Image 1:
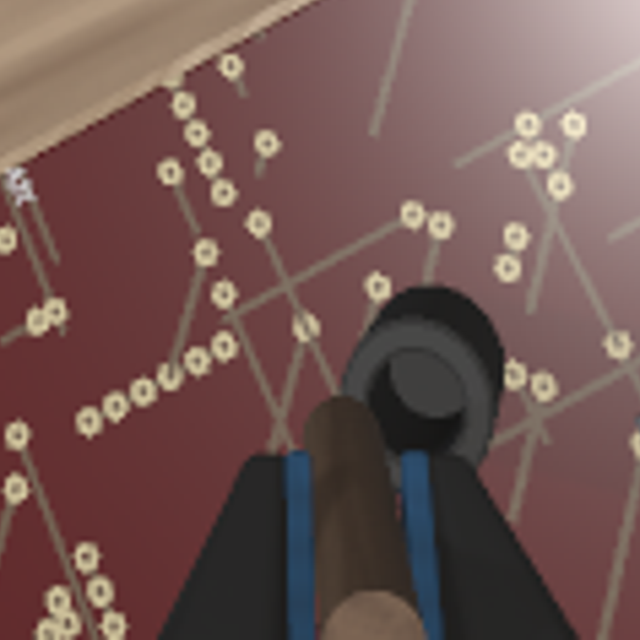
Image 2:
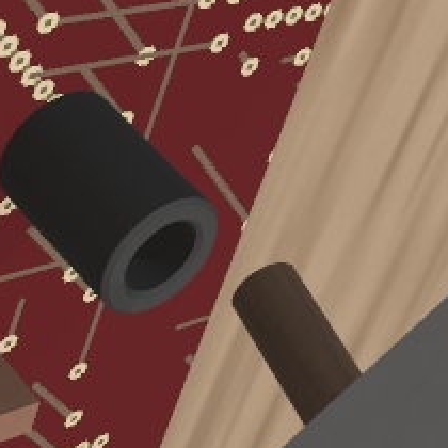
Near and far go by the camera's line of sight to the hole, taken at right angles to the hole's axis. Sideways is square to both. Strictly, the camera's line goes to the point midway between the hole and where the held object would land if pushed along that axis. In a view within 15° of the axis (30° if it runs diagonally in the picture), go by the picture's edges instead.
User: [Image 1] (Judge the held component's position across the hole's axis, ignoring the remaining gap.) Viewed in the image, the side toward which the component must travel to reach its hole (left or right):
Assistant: Right

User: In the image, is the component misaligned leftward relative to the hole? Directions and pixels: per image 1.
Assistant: Yes

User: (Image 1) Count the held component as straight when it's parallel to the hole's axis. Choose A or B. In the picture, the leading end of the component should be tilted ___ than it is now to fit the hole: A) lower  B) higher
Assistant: A

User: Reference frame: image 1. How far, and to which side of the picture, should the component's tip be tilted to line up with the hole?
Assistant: 11° to the right
